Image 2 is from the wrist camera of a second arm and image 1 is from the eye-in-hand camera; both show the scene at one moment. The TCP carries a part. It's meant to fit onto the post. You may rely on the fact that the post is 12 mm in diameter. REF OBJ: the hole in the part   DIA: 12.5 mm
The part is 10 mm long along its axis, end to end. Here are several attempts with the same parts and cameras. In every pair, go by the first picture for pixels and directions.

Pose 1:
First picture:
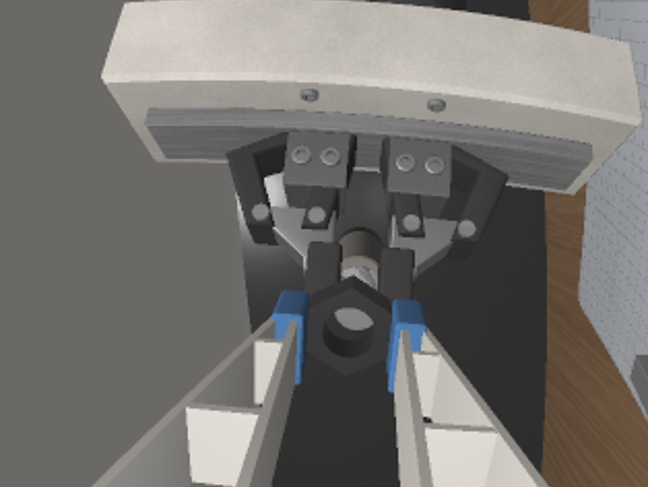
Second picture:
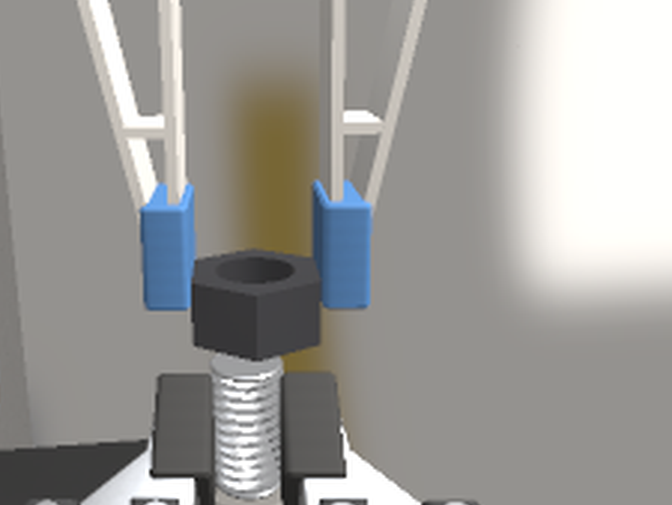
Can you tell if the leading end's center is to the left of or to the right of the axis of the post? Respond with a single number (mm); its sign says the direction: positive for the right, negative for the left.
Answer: -1.6
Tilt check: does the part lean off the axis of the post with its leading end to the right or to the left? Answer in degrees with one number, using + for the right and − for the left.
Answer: 0
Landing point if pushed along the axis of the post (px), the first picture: [350, 310]

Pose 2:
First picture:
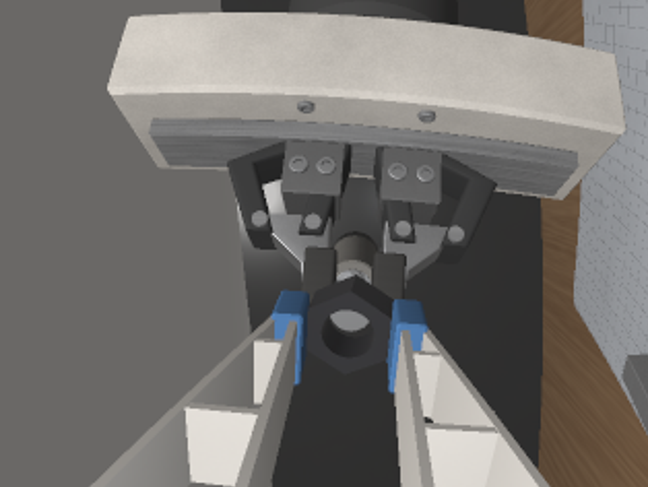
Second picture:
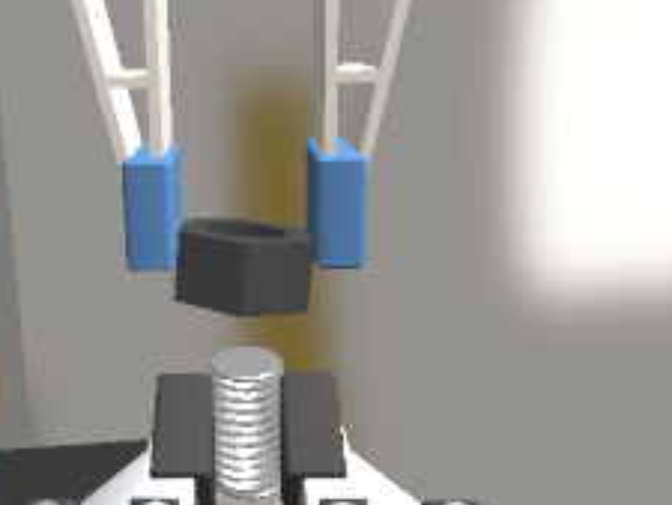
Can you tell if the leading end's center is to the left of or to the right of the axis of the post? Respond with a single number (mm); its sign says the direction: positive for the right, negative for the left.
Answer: +0.7
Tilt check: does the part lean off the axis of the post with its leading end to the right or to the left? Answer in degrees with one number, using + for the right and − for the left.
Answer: +6
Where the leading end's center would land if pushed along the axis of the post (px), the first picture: [354, 297]
